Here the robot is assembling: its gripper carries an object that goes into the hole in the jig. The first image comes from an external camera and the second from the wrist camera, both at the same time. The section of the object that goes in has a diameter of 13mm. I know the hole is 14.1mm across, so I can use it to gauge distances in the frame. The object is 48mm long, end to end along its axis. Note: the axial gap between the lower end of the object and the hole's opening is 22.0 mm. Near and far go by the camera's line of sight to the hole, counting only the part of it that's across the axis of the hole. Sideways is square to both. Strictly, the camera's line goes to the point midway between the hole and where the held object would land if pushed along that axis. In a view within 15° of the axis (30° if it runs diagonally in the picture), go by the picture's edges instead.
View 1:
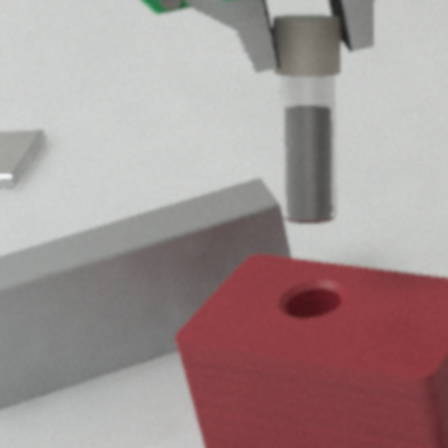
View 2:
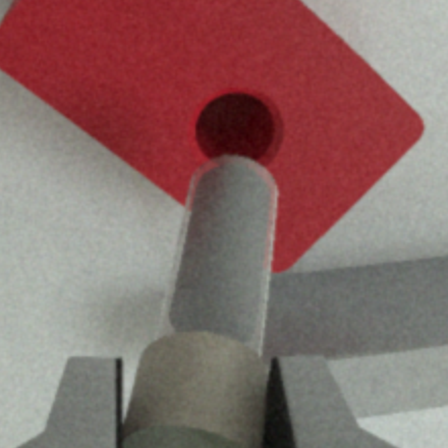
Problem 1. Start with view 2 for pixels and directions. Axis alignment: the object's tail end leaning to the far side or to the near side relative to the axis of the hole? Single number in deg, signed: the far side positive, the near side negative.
10.0

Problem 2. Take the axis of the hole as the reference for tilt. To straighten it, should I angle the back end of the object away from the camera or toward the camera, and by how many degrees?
Toward the camera, 10.0 degrees

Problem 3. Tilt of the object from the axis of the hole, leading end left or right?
Right

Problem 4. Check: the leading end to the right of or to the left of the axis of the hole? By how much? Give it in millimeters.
Left, 3 mm

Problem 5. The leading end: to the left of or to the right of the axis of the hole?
Left
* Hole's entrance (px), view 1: [312, 298]
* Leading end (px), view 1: [309, 218]
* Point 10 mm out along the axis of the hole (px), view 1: [305, 264]
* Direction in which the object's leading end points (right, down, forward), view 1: [-0.02, 0.96, 0.27]
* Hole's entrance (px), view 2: [236, 133]
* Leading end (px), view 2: [234, 187]
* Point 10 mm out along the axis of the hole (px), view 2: [244, 155]
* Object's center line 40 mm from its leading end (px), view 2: [197, 408]
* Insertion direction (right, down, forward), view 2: [0.00, -0.50, 0.87]
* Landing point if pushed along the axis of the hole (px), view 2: [217, 134]
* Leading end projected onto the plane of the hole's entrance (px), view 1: [325, 295]

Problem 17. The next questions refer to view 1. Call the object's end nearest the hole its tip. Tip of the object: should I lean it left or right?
Right.

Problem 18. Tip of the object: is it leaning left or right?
Left.
